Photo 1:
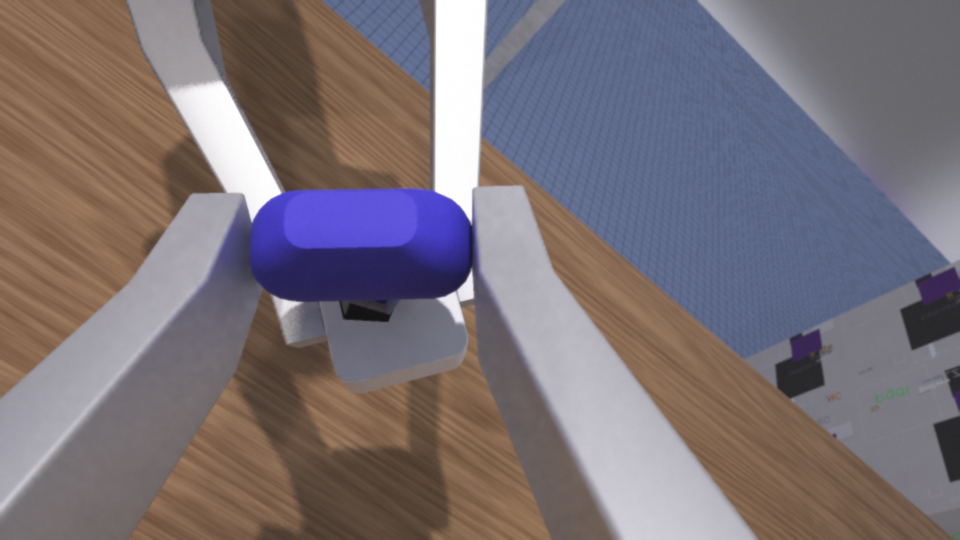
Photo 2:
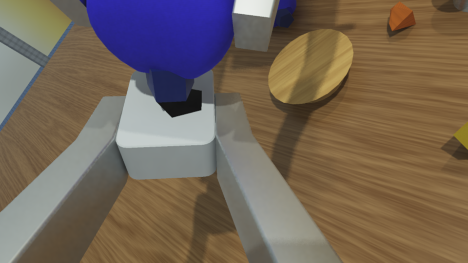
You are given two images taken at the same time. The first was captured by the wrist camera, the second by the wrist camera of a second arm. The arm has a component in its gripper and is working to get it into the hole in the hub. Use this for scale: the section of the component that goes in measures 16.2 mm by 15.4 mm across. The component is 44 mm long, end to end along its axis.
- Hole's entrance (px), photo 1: [368, 291]
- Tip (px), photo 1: [378, 281]
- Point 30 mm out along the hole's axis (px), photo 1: [355, 248]
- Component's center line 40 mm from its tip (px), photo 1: [354, 226]
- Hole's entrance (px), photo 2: [181, 100]
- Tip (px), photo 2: [171, 90]
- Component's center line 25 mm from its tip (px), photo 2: [164, 21]
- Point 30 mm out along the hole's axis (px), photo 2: [170, 23]
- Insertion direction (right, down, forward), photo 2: [-0.01, 0.68, 0.73]
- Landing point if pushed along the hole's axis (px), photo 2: [173, 101]
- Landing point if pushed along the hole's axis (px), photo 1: [380, 287]

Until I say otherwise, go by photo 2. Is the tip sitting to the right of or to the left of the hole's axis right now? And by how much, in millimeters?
Left, 3 mm

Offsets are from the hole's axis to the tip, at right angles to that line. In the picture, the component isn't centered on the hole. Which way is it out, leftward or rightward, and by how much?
Leftward, 3 mm

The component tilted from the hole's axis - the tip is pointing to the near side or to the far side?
Near side

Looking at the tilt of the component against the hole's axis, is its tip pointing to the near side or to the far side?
Near side

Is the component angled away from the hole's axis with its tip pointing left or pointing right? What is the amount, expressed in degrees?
Left, 3°

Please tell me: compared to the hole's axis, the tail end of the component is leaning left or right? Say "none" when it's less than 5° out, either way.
none

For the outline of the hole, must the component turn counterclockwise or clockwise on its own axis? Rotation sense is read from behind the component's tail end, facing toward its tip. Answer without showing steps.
Counterclockwise

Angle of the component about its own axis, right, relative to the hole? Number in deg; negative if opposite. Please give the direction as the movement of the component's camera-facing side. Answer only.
-13
